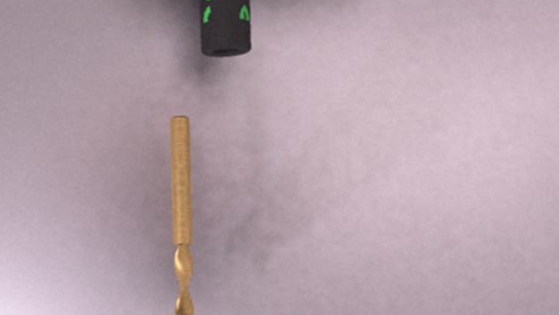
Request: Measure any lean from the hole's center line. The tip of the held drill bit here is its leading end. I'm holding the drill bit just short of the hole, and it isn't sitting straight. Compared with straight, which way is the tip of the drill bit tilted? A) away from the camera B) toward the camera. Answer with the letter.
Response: A
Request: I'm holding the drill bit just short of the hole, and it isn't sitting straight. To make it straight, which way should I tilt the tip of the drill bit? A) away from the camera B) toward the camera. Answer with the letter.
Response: B
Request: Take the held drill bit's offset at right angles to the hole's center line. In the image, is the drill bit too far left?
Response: Yes
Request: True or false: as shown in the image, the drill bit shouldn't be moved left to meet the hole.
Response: True
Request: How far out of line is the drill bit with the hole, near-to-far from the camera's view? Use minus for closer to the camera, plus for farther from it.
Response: -2 mm
